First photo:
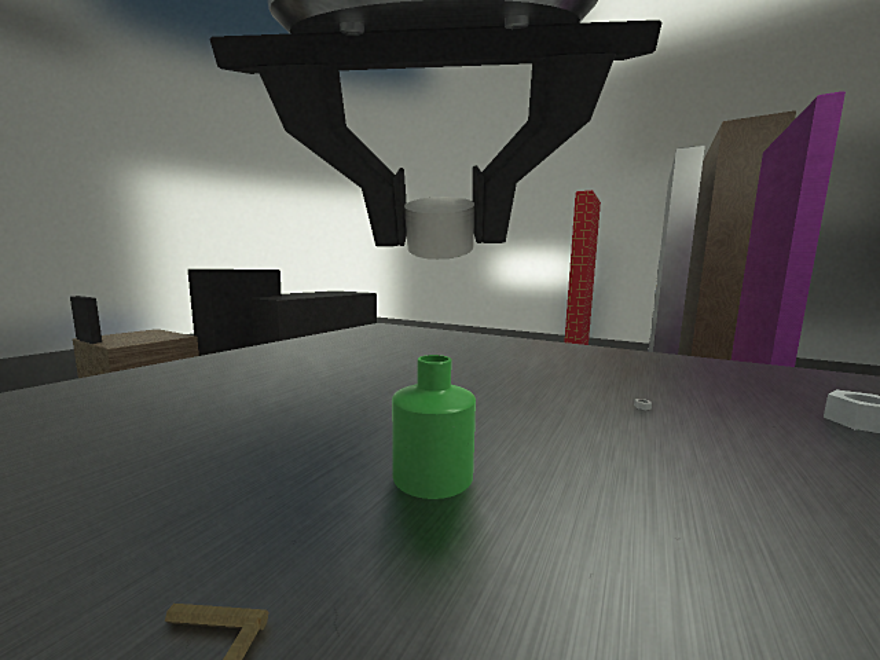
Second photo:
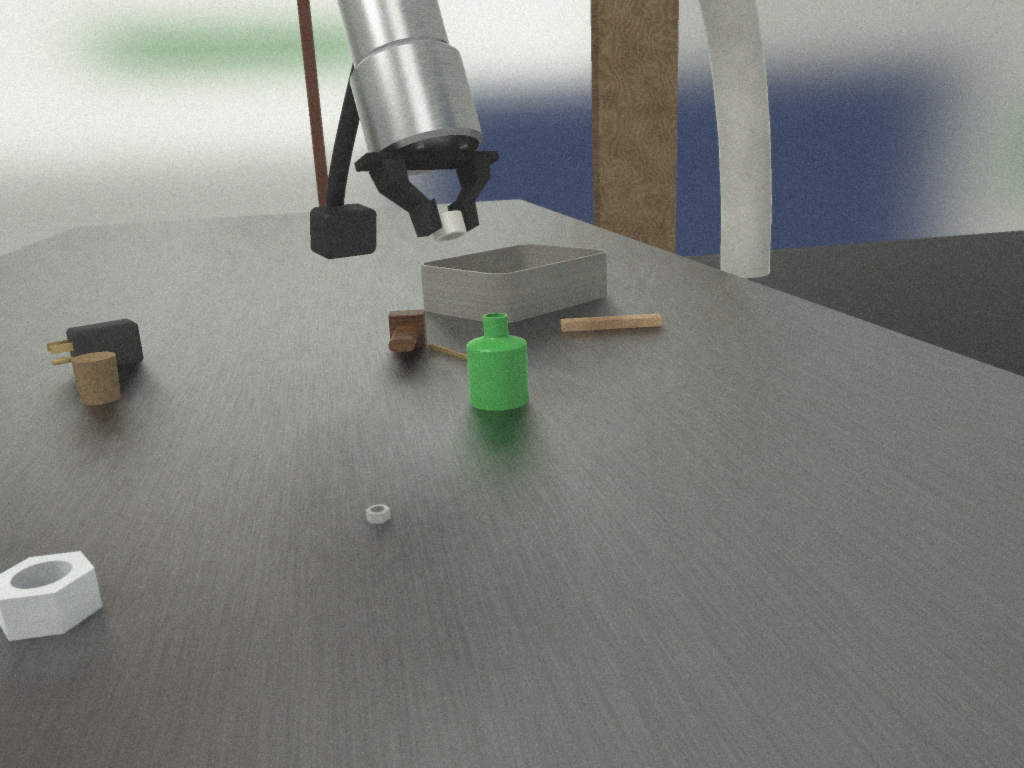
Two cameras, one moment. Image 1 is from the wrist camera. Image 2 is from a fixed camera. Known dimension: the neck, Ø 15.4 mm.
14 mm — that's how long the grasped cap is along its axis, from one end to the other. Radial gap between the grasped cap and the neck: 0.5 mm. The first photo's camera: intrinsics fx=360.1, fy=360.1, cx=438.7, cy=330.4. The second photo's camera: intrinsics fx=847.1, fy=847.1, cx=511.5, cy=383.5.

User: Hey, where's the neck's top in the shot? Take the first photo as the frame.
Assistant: [434, 358]
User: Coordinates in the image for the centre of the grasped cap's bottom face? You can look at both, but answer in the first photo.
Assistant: [440, 247]
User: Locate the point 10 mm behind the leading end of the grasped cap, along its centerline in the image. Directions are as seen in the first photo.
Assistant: [439, 216]
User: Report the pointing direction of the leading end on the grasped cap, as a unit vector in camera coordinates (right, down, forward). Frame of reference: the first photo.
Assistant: [0.03, 0.85, 0.53]
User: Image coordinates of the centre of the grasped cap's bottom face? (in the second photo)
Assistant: [450, 236]
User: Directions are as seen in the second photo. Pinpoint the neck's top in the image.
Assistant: [495, 315]
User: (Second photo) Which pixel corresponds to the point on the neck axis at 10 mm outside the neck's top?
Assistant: [494, 299]
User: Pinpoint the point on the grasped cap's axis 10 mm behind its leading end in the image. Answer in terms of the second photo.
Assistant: [446, 221]
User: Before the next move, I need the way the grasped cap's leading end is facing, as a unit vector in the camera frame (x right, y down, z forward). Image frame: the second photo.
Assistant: [0.26, 0.97, -0.03]
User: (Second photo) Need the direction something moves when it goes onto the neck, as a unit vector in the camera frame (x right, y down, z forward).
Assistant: [0.04, 0.95, 0.29]
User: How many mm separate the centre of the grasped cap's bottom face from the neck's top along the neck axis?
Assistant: 46.4 mm
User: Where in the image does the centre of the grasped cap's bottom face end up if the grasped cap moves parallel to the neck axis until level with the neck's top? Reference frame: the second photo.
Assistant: [455, 307]
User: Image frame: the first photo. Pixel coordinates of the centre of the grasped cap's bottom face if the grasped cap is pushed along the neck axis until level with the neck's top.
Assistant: [438, 385]
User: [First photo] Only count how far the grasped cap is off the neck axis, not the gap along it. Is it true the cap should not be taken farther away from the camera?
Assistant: No
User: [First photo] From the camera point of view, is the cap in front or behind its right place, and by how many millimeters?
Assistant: In front, 38.2 mm
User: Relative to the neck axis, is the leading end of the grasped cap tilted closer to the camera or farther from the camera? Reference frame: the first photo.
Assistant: Farther
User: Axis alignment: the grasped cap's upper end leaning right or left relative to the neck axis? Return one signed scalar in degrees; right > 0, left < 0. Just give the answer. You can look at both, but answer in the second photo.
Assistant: -12
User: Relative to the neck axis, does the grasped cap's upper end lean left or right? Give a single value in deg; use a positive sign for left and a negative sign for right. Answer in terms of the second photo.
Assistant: 12
